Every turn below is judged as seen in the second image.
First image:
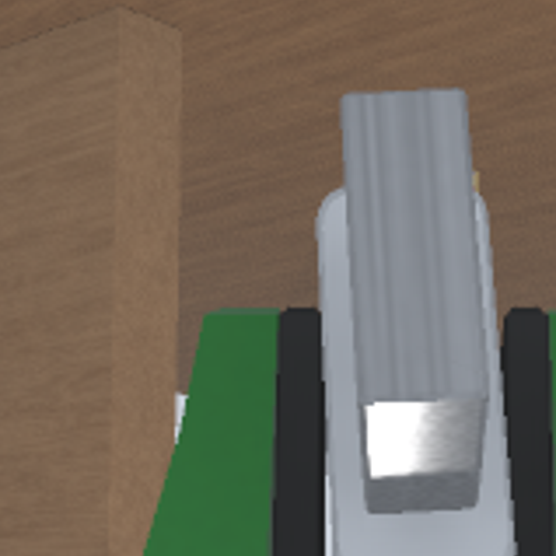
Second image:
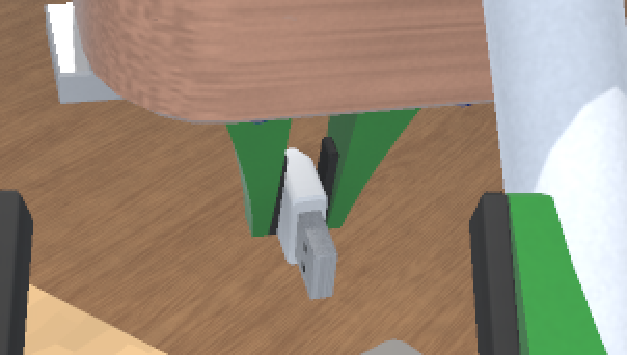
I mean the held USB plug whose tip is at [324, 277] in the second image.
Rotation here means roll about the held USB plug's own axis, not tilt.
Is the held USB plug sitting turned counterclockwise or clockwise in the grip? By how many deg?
Counterclockwise, 3.6 deg
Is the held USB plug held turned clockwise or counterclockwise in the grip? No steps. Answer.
Counterclockwise
